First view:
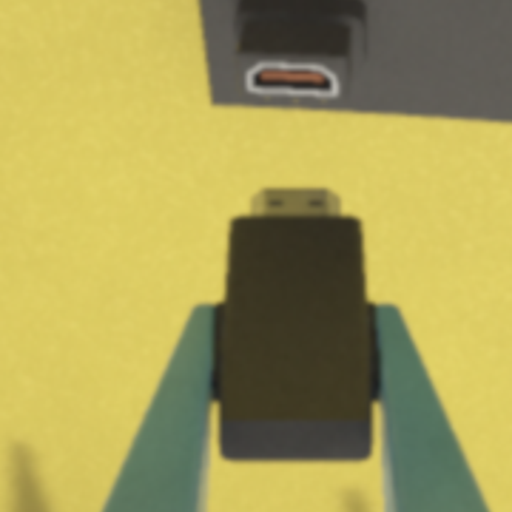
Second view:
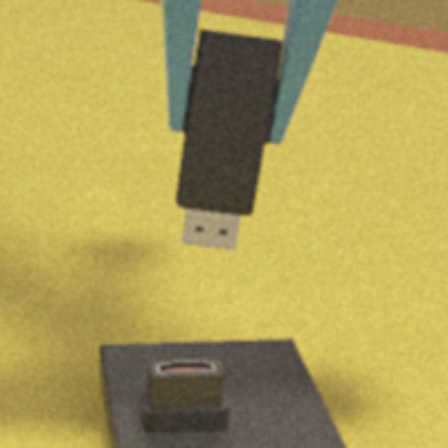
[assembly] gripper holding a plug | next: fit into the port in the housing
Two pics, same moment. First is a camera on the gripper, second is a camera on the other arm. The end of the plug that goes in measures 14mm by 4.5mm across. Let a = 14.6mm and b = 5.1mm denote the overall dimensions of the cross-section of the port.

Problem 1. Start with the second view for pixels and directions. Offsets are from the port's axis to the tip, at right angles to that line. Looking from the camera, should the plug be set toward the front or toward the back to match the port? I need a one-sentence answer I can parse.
It should be set toward the front.

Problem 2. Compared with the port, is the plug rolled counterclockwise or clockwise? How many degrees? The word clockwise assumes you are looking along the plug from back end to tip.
clockwise, 2 deg

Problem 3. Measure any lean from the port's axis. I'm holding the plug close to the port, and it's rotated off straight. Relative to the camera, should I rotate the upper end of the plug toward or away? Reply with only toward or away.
toward

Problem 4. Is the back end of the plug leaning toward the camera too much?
No

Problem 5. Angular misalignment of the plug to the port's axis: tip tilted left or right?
left

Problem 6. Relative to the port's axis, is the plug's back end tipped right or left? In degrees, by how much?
right, 7 deg
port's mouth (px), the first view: [291, 79]
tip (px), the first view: [295, 197]
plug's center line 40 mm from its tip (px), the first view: [295, 385]
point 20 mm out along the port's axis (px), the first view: [275, 153]
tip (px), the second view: [207, 245]
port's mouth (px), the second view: [185, 366]
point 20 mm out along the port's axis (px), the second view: [187, 295]
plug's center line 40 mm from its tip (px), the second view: [234, 77]
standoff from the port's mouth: 32.2 mm
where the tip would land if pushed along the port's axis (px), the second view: [202, 362]
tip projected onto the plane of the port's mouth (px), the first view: [320, 71]
